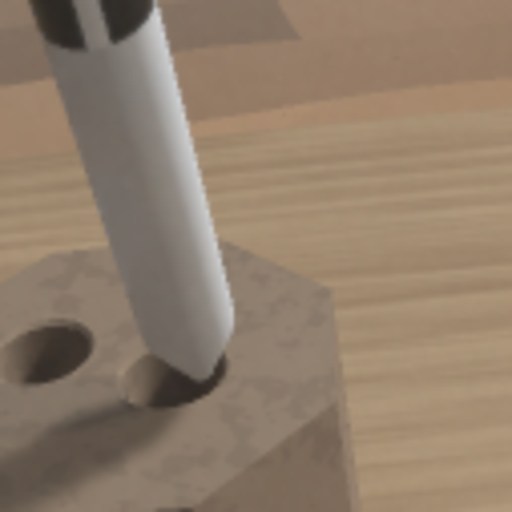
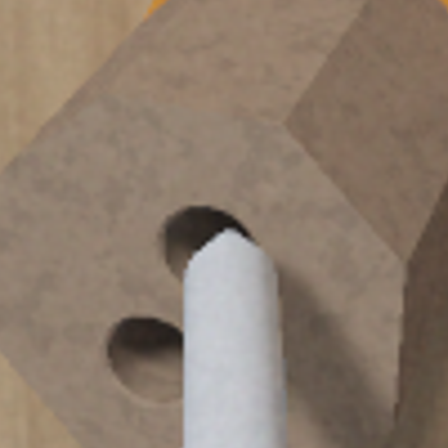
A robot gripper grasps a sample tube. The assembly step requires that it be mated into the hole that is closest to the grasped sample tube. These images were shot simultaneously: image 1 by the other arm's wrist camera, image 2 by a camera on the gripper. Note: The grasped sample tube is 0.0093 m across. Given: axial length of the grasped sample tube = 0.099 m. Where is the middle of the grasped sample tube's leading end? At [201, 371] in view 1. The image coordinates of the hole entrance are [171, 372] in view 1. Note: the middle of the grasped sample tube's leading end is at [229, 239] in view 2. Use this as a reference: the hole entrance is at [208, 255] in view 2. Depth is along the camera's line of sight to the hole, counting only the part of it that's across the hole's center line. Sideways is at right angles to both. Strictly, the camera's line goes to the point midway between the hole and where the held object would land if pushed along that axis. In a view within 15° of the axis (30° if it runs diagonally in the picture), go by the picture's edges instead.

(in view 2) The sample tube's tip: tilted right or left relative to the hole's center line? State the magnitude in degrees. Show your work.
Tip at [229, 239]
30 mm back along its center line: [234, 402]
If it were straight, that would be at [130, 389]
The difference has a component of 93.5 px right
At about 11.18 px/mm, that's 93.5 / 11.18 = 8.4 mm
Its rear end leans asin(8.4 / 30) = 16° that way, so its tip points left
=> Left, 16 degrees
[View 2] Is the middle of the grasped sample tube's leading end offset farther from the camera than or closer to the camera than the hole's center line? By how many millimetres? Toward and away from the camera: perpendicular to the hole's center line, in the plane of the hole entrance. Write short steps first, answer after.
View 2: tip at [229, 239], hole at [208, 255]
View 1: tip at [201, 371], hole at [171, 372]
Let g be the gap along the axis, d the offset away from view 2's camera, and s the offset to the right in view 2
s ≈ 1.0 mm
In view 2 it looks -2.7 mm out along the axis: 0.55 g + 0.83 d = -2.7
In view 1 it looks -0.5 mm out along the axis: 0.81 g + 0.37 d - 0.47 s = -0.5
Solving: g = 2.1 mm, d = -4.6 mm
=> Closer, 4.6 mm
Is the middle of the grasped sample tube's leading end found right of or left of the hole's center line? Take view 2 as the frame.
Right
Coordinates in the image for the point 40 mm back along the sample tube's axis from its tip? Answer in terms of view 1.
[120, 94]
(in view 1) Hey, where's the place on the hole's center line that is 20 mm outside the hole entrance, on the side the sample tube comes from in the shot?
[136, 207]
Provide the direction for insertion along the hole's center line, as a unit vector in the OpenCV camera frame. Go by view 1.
[0.14, 0.81, 0.57]
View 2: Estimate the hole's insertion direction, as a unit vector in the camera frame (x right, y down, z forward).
[0.36, -0.33, 0.87]
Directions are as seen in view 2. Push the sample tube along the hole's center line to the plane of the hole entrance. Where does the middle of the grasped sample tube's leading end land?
[235, 231]
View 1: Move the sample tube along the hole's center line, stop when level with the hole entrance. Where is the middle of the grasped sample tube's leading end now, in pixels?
[204, 386]
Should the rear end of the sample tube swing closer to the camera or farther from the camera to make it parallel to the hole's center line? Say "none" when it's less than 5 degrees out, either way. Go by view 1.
Farther
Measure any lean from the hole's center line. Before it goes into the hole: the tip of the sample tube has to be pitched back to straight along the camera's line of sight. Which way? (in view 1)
Toward the lens
